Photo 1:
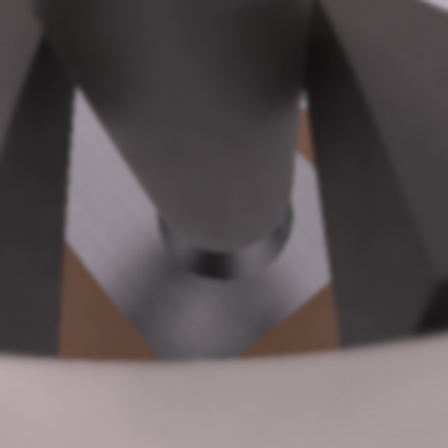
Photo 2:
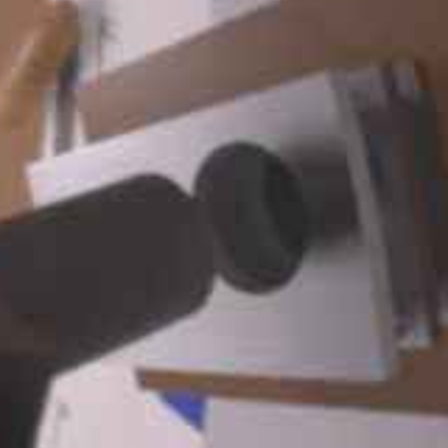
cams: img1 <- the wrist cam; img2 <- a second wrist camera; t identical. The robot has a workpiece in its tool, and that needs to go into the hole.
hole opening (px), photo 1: (225, 214)
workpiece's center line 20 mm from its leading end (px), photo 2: (93, 273)
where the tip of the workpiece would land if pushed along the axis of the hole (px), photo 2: (240, 220)
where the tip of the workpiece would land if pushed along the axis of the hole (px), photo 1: (220, 209)
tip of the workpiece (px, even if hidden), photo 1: (223, 187)
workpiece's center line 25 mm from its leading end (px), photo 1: (215, 154)

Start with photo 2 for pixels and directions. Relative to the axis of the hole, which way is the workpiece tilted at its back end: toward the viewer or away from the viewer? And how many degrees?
4 deg away

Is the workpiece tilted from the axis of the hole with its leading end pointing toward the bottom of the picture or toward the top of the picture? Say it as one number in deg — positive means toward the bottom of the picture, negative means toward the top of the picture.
-4

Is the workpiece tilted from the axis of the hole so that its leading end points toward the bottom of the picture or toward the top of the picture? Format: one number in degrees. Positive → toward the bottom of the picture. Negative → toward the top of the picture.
-4
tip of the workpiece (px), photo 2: (169, 243)
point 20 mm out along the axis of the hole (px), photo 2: (186, 238)
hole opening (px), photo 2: (246, 219)
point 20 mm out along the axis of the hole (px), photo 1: (228, 196)

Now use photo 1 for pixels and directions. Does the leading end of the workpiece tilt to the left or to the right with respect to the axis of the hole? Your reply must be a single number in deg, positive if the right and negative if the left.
+5

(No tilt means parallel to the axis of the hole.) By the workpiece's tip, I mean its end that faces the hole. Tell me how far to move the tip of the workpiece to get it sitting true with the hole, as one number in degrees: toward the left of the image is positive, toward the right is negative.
5°
